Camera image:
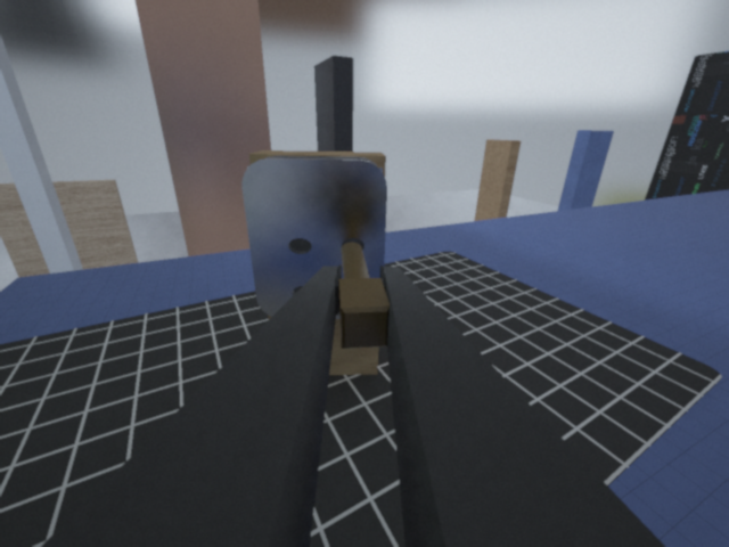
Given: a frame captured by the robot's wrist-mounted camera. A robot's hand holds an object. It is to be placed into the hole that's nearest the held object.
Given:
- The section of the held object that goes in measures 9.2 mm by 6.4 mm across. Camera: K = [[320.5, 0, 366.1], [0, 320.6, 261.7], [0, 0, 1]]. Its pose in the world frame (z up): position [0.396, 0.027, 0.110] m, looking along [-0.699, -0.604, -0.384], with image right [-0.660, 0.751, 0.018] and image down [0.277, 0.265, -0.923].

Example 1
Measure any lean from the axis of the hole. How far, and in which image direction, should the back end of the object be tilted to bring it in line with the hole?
4° to the left
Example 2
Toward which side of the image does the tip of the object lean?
Left
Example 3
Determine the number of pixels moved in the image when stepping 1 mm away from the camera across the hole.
2.1
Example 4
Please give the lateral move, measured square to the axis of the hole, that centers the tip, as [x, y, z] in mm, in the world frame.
[-0.5, 0.5, 0.1]
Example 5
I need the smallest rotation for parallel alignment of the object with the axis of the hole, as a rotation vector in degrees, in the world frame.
[0, 0, -4]
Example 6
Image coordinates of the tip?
(351, 249)
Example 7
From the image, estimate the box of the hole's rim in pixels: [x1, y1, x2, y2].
[341, 238, 364, 254]
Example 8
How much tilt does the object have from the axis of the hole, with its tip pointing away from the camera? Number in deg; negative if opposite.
0
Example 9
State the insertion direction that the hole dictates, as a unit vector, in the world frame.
[-0.72, -0.69, 0.00]
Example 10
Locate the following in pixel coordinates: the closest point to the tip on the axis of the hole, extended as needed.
(352, 248)
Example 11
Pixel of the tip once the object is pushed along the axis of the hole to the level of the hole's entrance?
(351, 246)
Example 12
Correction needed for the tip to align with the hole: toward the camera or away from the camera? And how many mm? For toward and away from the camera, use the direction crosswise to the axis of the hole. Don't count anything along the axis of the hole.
toward, 0.1 mm
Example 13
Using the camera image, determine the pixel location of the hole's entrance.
(352, 246)
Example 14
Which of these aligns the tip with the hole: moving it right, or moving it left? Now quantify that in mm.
right, 0.7 mm
